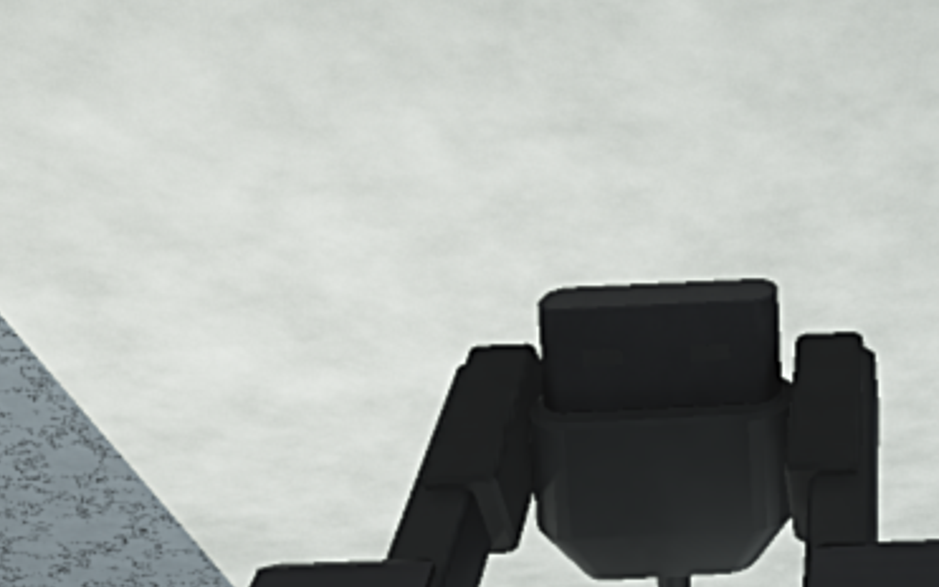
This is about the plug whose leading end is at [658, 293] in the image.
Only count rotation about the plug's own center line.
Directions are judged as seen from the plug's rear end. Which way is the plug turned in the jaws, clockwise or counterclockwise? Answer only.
Clockwise
